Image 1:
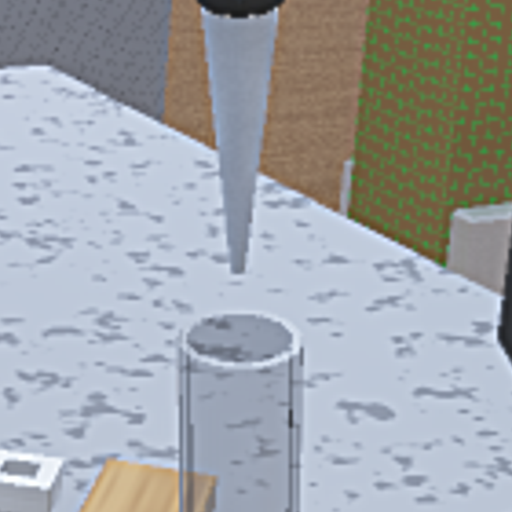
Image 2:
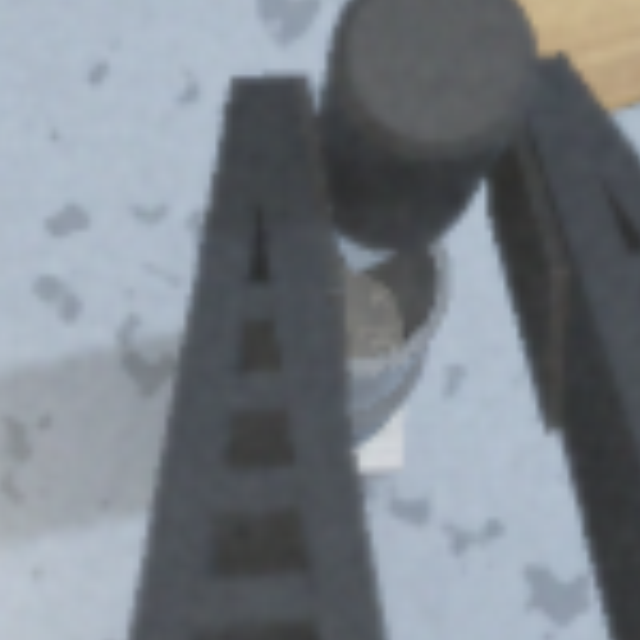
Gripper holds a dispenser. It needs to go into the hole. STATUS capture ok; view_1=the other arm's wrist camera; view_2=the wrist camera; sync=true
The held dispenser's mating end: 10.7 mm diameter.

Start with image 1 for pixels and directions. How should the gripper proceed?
It's lined up and straight, so guide it straight in.
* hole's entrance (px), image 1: [240, 338]
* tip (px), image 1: [237, 271]
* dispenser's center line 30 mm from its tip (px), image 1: [239, 82]
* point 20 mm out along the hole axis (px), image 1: [241, 217]
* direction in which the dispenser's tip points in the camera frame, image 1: [0.08, 0.91, 0.41]
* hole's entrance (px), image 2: [357, 279]
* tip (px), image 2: [357, 259]
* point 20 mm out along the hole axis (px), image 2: [371, 245]
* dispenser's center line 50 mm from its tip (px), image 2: [399, 150]
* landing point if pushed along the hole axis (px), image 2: [349, 278]
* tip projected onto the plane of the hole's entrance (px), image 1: [237, 340]
